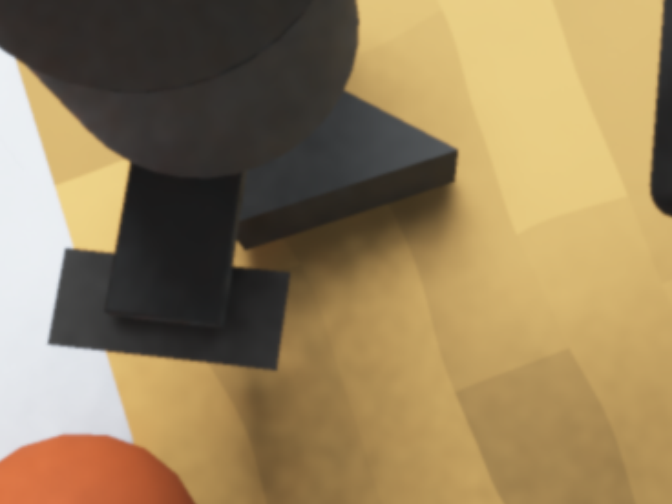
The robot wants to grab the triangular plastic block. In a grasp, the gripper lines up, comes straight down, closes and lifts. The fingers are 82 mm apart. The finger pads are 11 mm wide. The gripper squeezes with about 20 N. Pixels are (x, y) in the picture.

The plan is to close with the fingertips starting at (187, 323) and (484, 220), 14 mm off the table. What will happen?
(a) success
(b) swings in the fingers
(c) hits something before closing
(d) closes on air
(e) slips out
d
